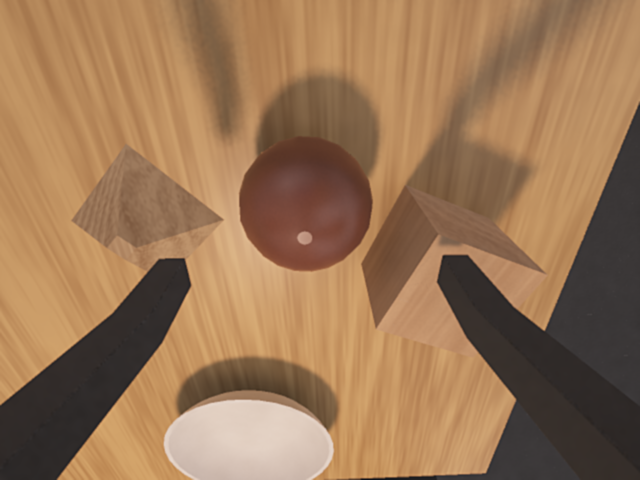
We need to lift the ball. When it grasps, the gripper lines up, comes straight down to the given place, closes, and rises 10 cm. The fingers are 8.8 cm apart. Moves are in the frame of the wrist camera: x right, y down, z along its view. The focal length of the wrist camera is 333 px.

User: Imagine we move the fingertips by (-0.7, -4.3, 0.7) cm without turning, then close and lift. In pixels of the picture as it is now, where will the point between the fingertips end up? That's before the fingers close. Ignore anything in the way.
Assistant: (295, 153)

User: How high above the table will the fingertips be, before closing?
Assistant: 3.8 cm

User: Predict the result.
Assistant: It slips out as the fingers close.

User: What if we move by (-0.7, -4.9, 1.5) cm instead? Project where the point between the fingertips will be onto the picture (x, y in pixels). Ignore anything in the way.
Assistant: (297, 143)

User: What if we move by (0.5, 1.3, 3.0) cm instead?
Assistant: (326, 294)

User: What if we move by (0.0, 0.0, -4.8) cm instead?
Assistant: (311, 291)

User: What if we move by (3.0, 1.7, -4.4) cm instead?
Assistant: (449, 369)

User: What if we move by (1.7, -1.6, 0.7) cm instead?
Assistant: (361, 225)

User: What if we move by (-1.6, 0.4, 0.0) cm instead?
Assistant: (268, 283)

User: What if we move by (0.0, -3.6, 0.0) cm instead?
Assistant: (314, 168)

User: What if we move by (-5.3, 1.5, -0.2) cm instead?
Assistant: (162, 314)
